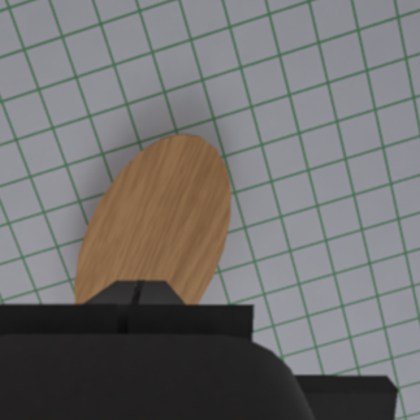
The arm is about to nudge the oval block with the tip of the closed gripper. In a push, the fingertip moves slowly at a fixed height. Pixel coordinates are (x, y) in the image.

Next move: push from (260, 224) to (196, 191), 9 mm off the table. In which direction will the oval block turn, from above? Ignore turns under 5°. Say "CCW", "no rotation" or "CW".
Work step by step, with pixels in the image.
In the image, it goes mostly left.
The center of mass is at (151, 248).
The push's line passes above the center of mass.
Pushing left, above the center of mass, turns it counterclockwise.
Answer: CCW
